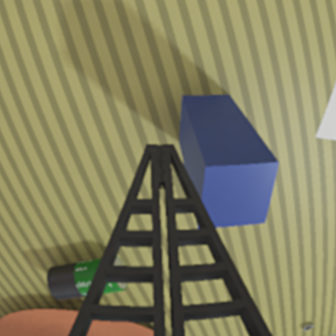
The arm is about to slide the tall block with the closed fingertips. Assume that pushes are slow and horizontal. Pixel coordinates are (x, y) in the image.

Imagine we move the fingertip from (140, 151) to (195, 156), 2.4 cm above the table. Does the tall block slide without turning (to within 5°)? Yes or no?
No
